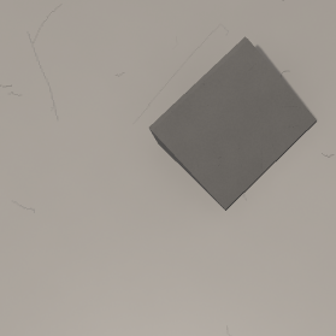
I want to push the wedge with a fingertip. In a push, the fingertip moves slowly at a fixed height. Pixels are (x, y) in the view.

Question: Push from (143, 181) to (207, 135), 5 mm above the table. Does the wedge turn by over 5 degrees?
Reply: No.
